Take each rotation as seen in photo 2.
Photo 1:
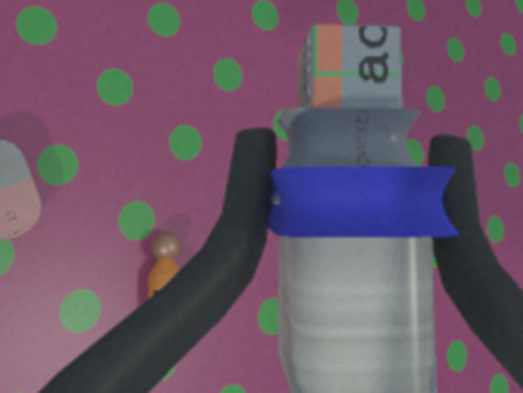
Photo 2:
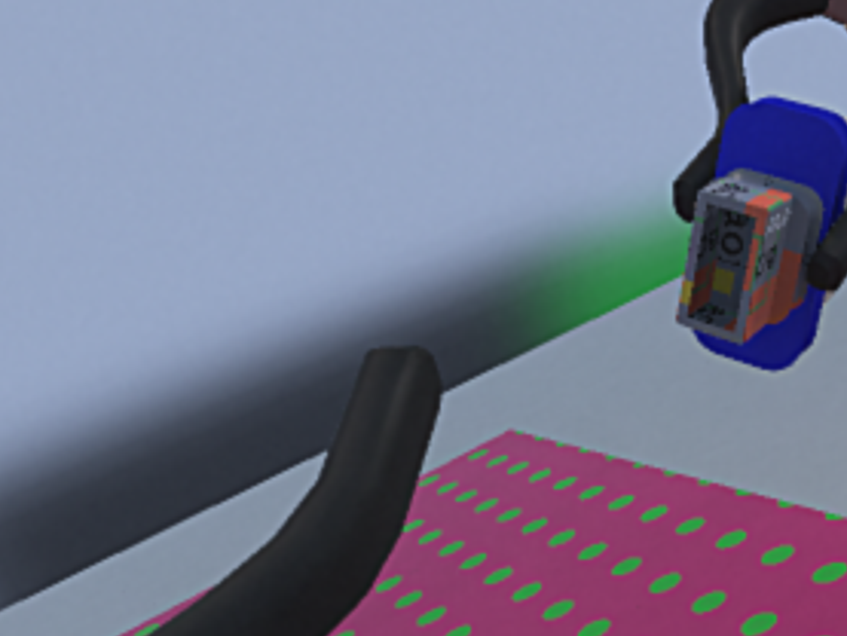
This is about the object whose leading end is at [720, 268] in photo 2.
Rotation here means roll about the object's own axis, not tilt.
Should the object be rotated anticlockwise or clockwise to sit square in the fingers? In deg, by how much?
9 degrees clockwise
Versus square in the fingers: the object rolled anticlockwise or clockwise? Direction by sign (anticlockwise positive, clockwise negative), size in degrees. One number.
9
